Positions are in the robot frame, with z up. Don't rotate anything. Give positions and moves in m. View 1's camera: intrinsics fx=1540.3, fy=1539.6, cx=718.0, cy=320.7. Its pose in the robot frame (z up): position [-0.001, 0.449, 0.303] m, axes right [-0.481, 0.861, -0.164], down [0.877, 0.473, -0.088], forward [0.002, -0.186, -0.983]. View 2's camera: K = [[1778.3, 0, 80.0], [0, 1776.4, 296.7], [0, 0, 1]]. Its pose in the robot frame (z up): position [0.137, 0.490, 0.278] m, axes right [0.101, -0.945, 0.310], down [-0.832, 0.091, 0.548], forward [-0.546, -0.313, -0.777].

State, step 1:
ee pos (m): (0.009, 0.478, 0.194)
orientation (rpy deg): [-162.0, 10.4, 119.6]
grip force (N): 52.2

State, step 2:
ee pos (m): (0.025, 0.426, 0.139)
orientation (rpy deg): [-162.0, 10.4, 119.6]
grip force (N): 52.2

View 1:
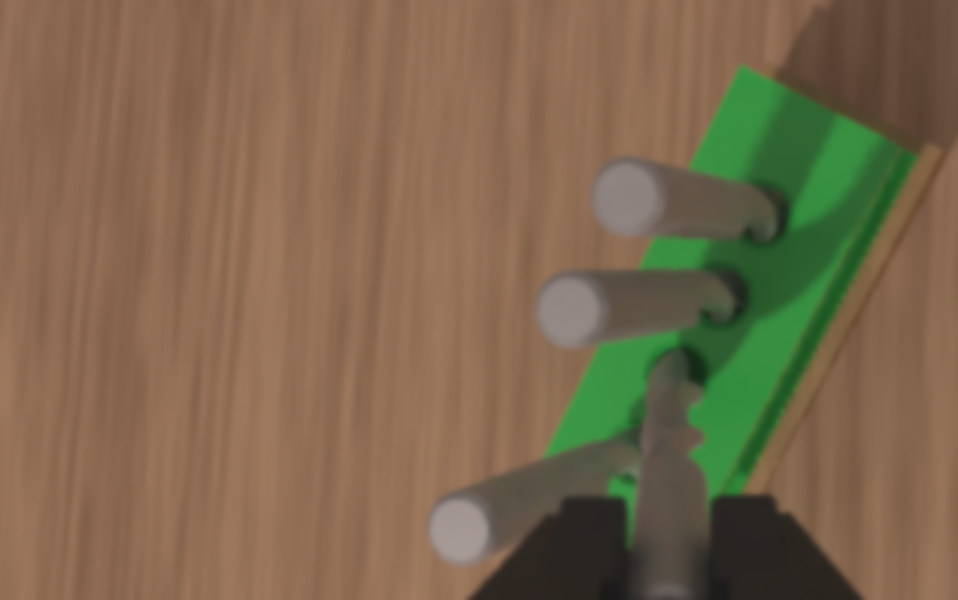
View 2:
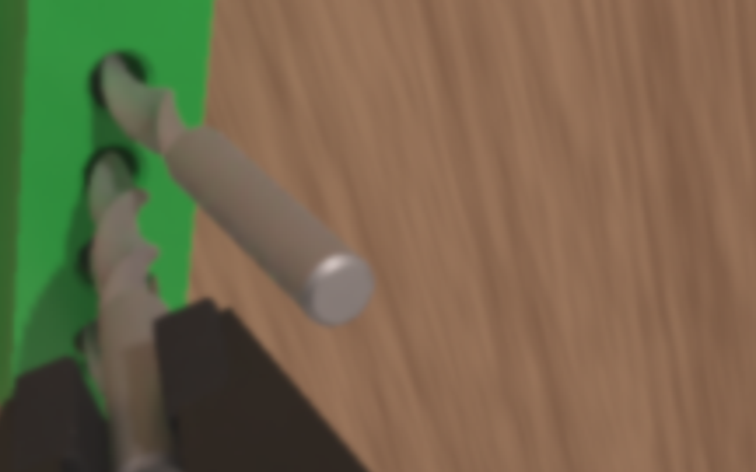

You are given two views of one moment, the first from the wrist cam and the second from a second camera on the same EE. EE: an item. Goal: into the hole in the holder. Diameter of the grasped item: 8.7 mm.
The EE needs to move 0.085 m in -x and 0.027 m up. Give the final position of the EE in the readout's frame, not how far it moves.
(-0.060, 0.426, 0.166)
